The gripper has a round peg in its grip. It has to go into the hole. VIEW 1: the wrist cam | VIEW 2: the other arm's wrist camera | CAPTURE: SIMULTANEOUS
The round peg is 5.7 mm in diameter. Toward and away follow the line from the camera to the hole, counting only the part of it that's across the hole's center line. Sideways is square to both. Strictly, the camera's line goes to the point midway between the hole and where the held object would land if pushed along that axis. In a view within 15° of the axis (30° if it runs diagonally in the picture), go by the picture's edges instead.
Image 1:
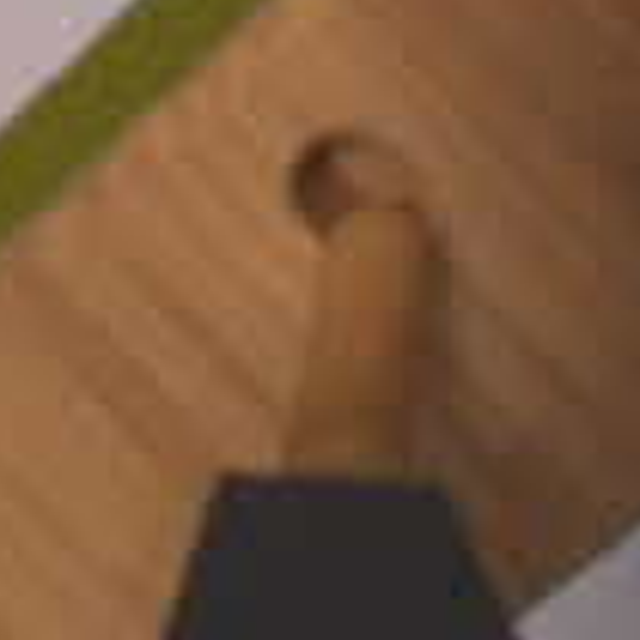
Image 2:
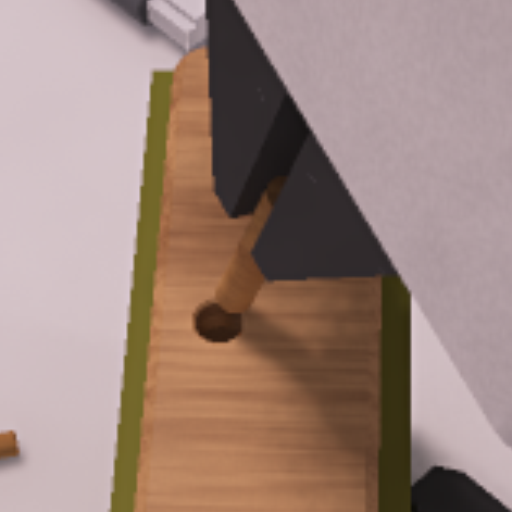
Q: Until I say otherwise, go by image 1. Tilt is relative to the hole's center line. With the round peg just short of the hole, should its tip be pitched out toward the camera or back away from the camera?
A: Back away from the camera
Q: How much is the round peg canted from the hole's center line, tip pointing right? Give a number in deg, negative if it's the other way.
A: -14
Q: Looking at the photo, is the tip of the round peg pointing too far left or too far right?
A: It's pointing too far left.
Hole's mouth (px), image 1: (352, 199)
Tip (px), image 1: (379, 251)
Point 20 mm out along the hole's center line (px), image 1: (228, 401)
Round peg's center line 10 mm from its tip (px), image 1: (355, 400)
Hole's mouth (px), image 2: (219, 320)
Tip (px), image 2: (233, 296)
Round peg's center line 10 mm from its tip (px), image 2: (251, 263)
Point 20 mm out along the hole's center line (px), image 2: (212, 241)
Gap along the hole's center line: 4.3 mm
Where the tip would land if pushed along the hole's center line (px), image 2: (235, 312)
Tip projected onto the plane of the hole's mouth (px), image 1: (401, 212)
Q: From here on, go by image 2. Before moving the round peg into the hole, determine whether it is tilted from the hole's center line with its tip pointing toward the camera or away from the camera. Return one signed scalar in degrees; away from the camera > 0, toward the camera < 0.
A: 7
